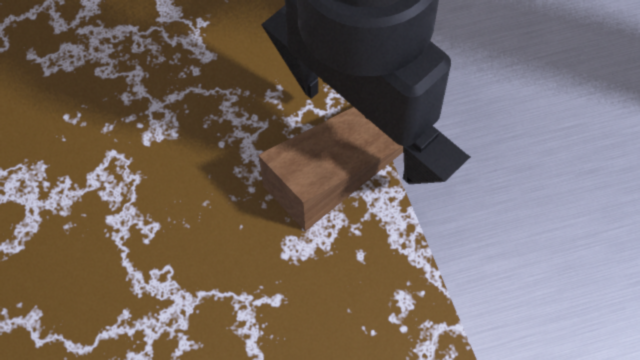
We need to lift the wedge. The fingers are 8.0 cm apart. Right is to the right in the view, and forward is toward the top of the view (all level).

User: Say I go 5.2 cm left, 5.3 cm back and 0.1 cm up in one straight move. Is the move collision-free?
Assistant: Yes
